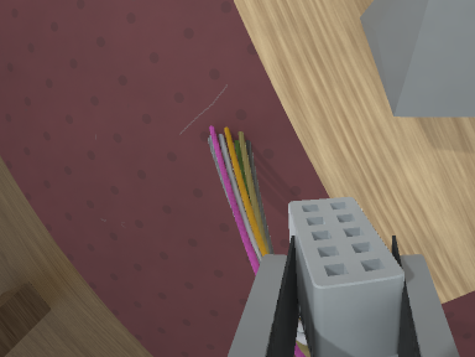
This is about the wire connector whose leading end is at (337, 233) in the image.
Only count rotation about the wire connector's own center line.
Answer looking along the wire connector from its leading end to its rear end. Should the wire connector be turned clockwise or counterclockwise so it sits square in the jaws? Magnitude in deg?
13° clockwise
